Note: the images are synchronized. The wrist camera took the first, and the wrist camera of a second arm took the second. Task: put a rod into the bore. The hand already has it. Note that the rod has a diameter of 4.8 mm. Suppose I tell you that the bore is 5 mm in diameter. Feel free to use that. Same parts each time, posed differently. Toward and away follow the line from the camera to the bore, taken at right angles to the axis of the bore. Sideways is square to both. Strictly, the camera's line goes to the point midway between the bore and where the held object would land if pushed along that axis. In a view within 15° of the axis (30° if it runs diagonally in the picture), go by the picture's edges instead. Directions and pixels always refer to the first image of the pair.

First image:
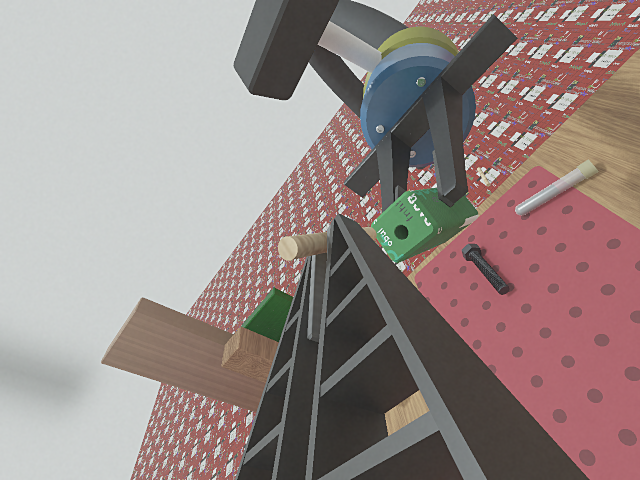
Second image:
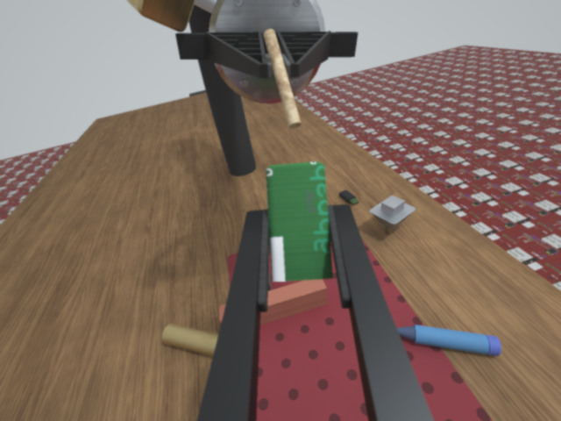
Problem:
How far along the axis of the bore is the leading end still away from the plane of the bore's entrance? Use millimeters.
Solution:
16.5 mm

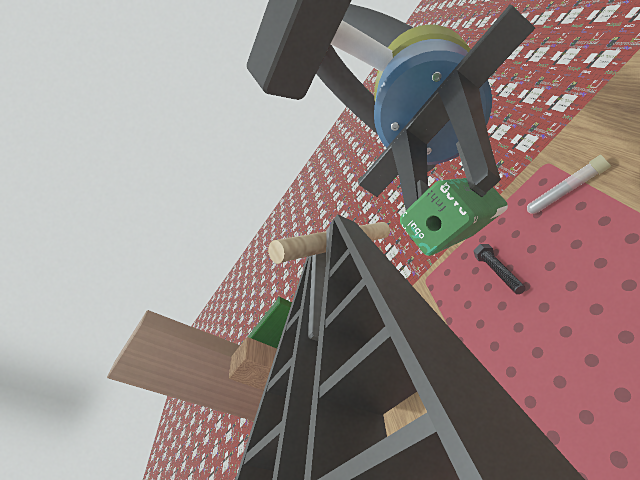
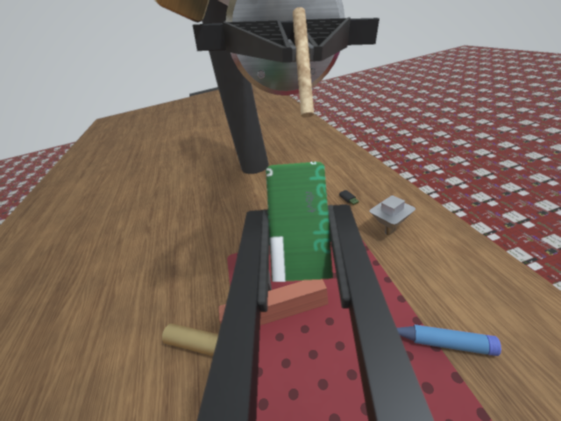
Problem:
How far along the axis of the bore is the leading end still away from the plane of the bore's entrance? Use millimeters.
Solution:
19.1 mm

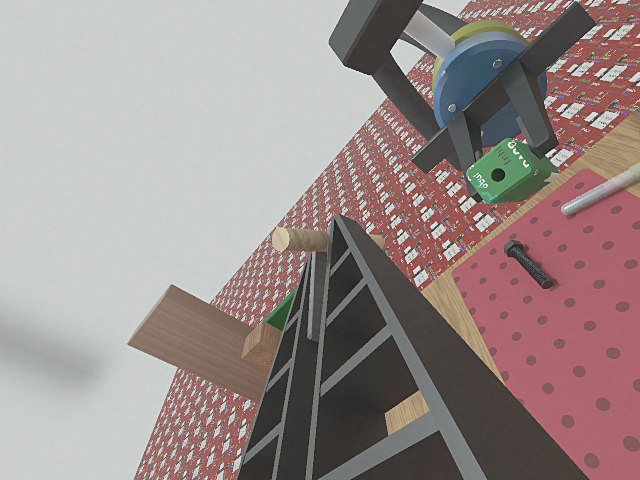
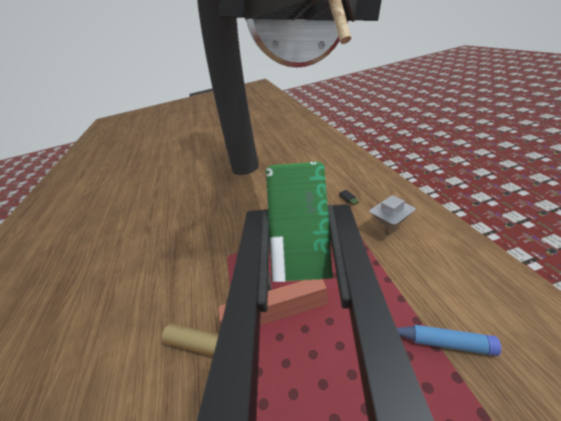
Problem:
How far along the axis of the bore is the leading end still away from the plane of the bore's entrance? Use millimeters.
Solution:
56.8 mm

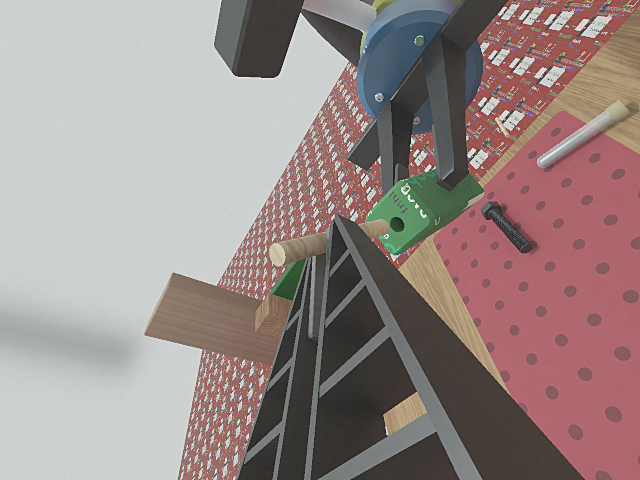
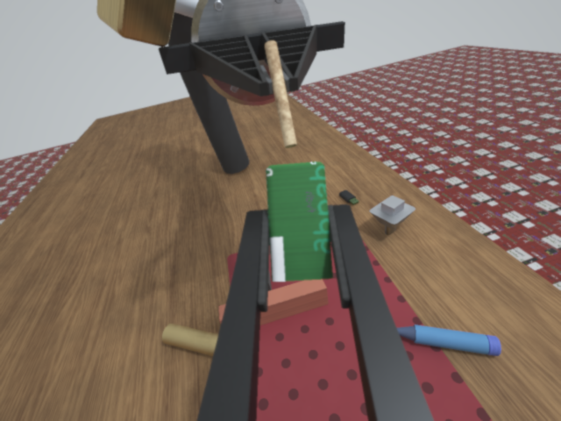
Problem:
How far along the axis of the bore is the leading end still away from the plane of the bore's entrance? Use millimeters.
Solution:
9.0 mm

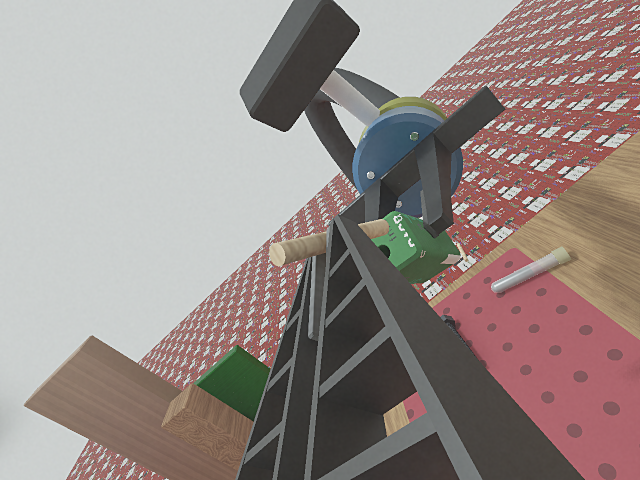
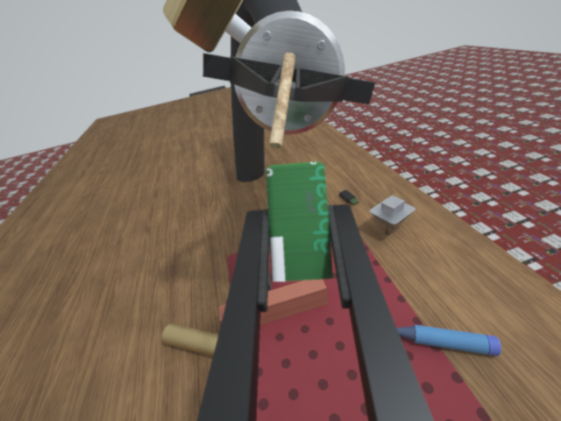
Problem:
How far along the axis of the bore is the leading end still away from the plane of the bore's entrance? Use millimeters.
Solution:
8.8 mm

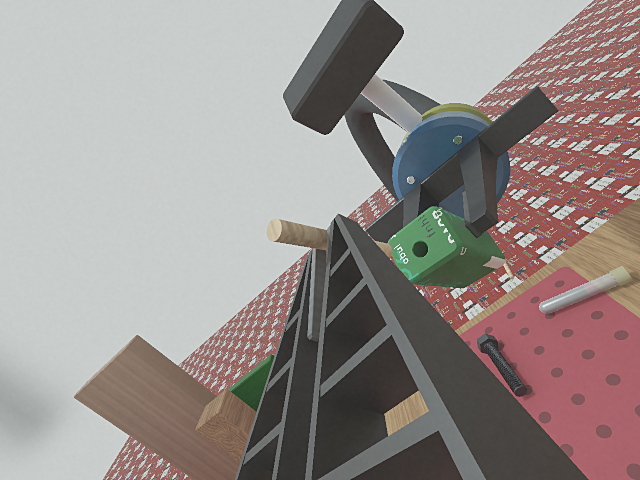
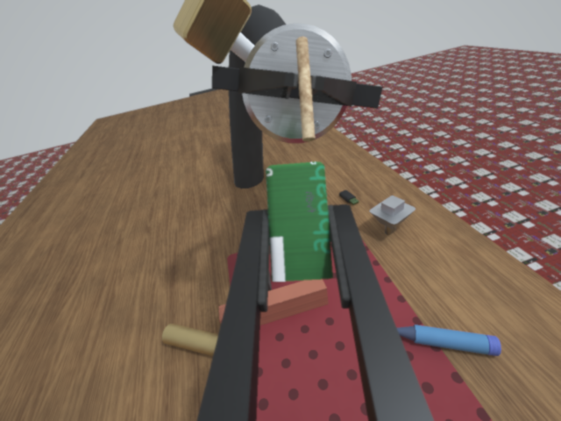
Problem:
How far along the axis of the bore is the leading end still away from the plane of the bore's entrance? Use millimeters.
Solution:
10.9 mm
